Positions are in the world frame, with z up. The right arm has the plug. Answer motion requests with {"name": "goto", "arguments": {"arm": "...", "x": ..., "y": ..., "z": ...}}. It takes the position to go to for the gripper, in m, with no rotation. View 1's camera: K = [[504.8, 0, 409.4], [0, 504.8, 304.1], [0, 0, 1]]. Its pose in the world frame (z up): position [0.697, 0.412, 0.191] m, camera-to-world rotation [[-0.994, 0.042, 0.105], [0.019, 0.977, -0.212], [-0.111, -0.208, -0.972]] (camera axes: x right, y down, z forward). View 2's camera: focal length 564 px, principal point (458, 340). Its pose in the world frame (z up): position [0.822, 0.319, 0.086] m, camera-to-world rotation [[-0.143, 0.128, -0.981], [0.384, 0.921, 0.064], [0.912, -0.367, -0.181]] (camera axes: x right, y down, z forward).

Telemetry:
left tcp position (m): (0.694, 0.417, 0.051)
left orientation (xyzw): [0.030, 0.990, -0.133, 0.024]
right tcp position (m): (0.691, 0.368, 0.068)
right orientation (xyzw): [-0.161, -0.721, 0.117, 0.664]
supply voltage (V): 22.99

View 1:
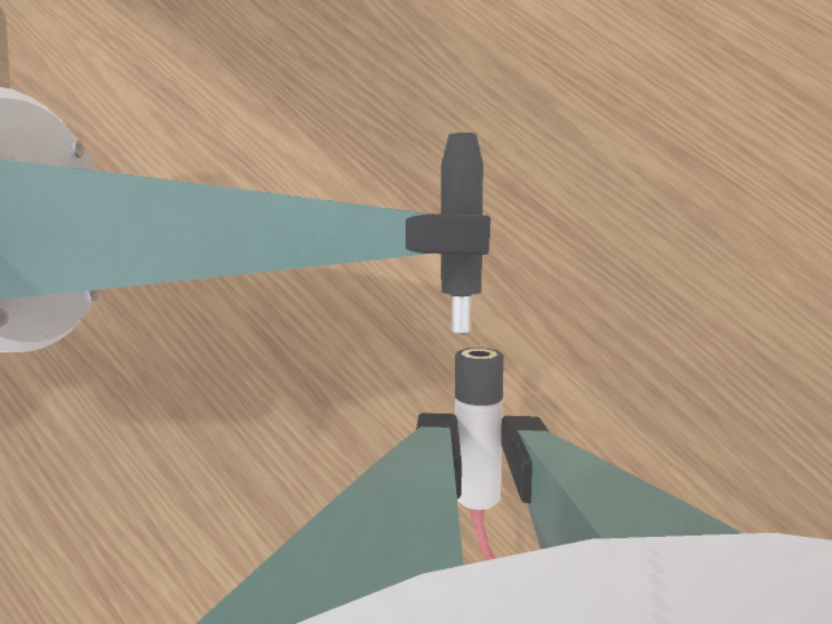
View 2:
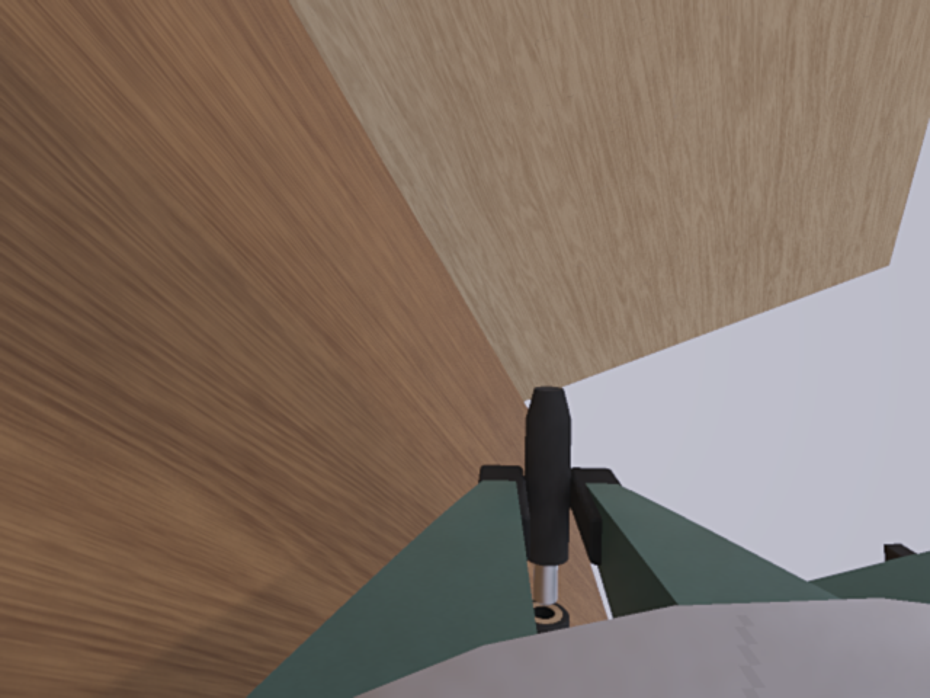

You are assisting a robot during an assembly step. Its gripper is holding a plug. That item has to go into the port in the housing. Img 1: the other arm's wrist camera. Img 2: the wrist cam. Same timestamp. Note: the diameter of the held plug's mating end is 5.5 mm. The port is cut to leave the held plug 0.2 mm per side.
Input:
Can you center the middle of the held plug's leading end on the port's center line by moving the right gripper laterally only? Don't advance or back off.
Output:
{"name": "goto", "arguments": {"arm": "right", "x": 0.686, "y": 0.368, "z": 0.068}}

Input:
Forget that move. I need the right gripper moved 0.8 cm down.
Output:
{"name": "goto", "arguments": {"arm": "right", "x": 0.691, "y": 0.368, "z": 0.060}}

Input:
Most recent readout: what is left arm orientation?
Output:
[0.030, 0.990, -0.133, 0.024]
